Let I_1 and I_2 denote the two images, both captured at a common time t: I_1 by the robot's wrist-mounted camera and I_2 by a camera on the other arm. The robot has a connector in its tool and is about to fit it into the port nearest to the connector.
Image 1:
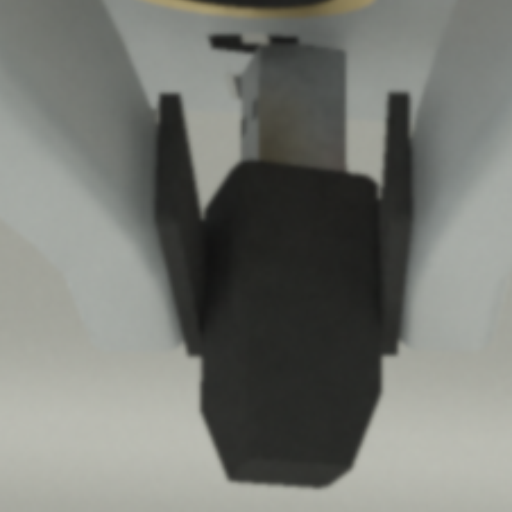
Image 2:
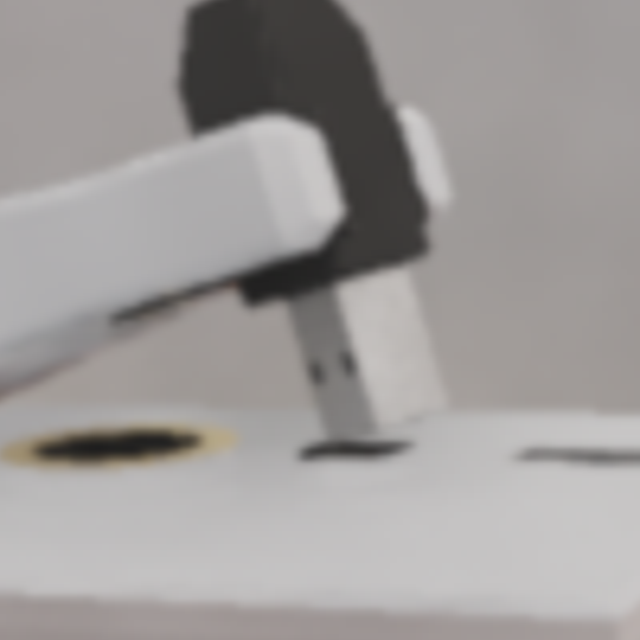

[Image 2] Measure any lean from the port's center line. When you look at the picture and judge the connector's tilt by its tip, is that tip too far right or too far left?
The tip is too far right.
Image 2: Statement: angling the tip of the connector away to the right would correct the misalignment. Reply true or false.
false
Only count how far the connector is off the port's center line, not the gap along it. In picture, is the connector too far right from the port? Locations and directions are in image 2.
Yes
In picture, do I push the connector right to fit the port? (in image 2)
No
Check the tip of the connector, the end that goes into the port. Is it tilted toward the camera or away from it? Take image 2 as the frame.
Toward the camera
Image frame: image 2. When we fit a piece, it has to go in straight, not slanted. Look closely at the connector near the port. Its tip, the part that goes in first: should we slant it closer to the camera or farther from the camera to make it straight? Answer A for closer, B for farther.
B
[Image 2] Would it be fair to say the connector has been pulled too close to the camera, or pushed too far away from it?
pushed
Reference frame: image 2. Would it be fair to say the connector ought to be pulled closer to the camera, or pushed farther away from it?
pulled
